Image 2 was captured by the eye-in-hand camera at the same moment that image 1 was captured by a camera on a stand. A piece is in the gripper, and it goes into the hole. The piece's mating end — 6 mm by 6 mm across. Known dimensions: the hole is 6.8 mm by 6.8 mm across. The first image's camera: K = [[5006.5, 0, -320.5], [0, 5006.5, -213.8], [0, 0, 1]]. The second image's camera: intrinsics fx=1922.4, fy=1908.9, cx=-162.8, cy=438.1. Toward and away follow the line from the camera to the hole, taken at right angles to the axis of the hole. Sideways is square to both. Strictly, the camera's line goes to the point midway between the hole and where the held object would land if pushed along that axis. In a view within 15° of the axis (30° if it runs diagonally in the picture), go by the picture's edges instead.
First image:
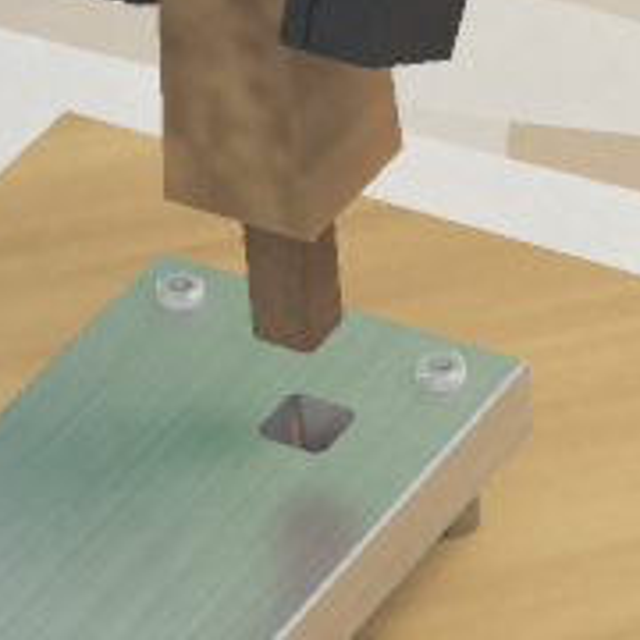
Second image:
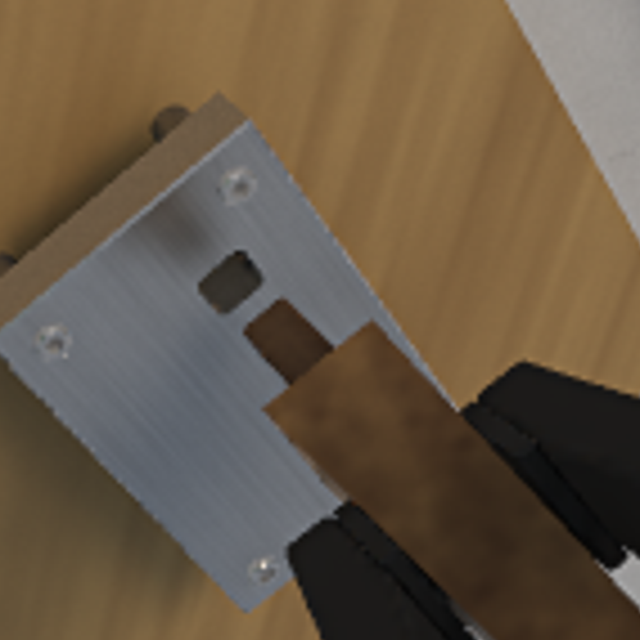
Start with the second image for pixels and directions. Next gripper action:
It's lined up and straight, so push it straight in.
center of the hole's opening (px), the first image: [306, 423]
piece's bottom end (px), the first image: [298, 328]
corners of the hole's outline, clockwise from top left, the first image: [292, 390], [361, 412], [321, 456], [251, 434]
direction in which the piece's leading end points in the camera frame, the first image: [0.13, 0.86, 0.49]
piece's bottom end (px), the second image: [273, 327]
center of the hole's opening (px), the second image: [231, 283]
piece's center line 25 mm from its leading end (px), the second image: [395, 453]
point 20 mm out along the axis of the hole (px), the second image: [319, 374]
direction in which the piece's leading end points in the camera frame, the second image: [-0.31, -0.55, 0.78]
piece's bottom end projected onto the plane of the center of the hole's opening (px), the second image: [231, 283]
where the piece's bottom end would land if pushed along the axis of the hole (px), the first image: [306, 423]
